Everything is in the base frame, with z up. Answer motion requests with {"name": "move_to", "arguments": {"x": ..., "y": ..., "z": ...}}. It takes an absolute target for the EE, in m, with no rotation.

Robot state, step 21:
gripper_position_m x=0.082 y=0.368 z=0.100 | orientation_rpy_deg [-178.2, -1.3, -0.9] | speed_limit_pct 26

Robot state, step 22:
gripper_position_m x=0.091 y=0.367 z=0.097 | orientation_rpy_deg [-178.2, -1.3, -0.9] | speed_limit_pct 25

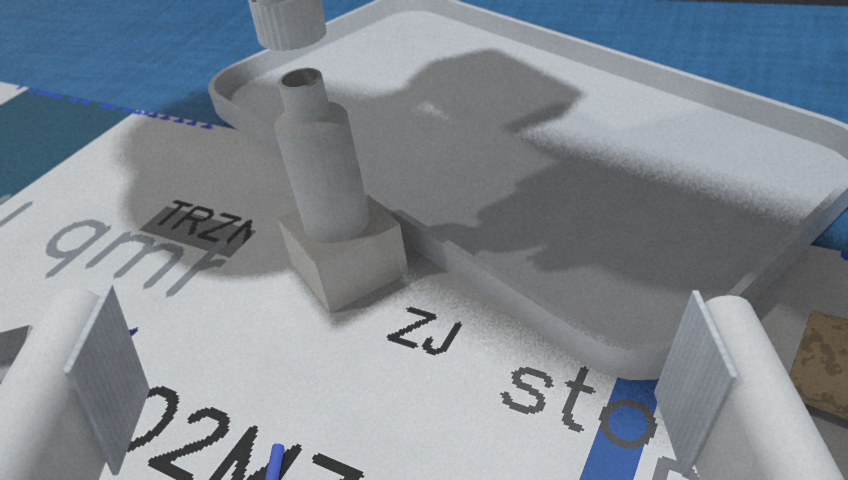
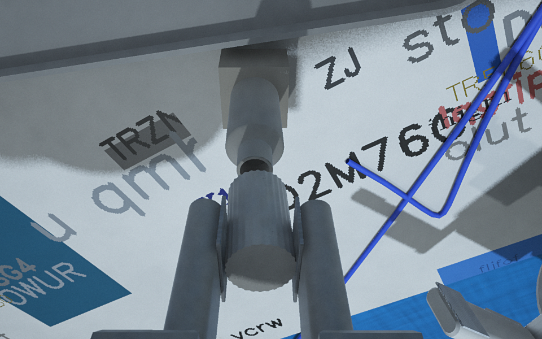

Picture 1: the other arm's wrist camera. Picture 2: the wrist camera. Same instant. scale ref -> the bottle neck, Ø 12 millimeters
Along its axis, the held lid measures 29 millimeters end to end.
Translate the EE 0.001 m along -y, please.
{"name": "move_to", "arguments": {"x": 0.091, "y": 0.366, "z": 0.097}}
